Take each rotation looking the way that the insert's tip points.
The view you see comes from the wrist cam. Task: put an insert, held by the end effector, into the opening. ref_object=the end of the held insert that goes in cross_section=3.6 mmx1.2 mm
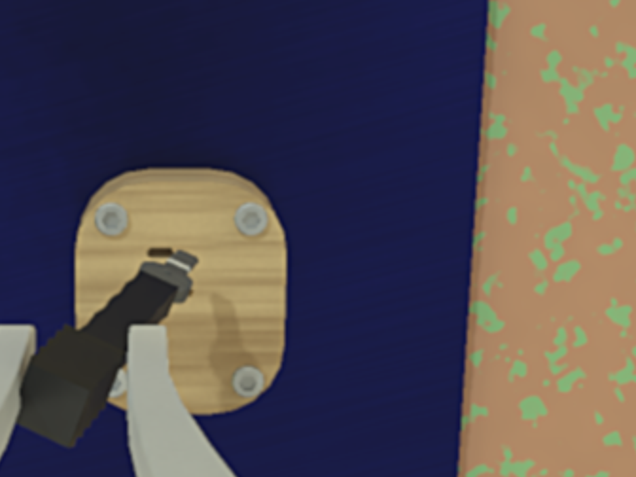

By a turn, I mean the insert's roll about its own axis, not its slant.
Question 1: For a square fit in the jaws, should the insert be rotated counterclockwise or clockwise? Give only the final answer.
Counterclockwise
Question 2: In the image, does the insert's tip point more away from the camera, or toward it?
Away
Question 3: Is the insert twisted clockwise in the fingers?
Yes
